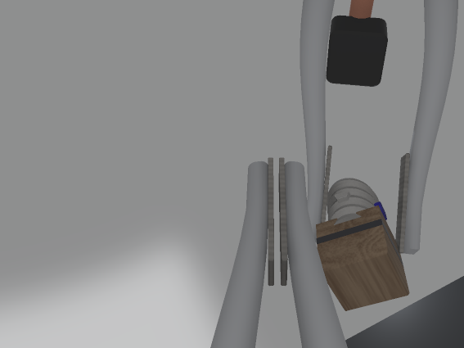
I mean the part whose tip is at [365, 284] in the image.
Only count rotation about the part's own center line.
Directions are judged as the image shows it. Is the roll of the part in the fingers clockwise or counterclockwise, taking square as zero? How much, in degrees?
27° counterclockwise
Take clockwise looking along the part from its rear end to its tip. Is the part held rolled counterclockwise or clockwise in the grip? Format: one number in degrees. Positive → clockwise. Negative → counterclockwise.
27
